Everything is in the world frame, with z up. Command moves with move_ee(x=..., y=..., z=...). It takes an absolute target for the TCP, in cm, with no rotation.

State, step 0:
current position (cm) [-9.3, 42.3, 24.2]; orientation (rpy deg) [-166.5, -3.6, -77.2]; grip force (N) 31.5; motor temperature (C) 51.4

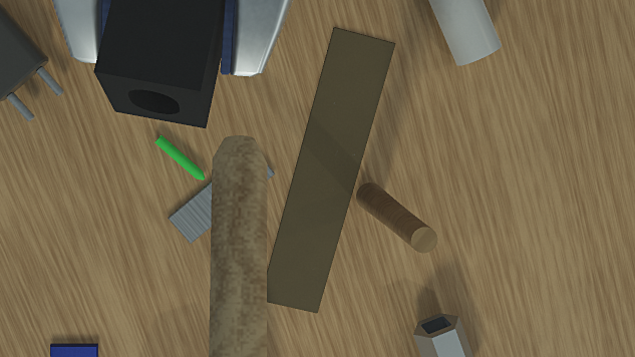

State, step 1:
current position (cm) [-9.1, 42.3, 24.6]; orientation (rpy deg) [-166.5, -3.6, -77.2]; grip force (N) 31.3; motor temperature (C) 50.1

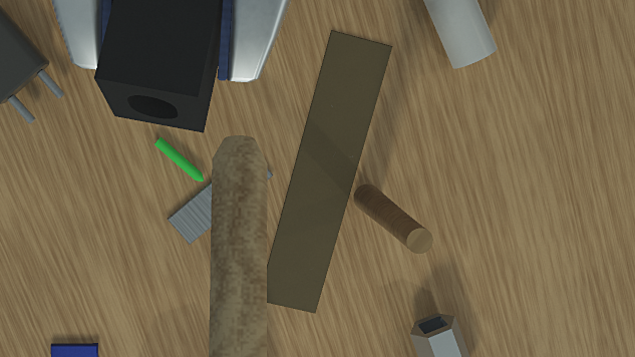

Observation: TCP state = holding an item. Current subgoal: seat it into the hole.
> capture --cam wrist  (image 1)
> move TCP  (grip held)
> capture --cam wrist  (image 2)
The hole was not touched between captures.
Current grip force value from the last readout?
31.3 N
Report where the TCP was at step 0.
[-9.3, 42.3, 24.2]
